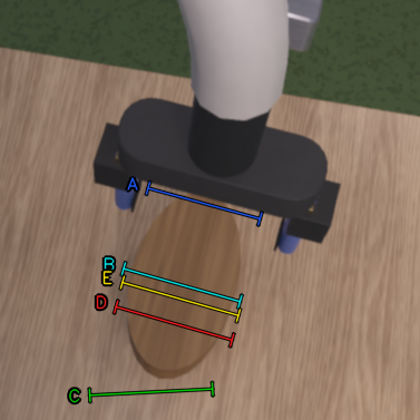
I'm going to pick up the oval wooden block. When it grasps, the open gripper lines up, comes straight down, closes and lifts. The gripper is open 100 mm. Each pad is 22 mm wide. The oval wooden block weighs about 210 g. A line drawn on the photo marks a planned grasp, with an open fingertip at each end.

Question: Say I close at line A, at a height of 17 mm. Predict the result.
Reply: It slips out as the fingers close.
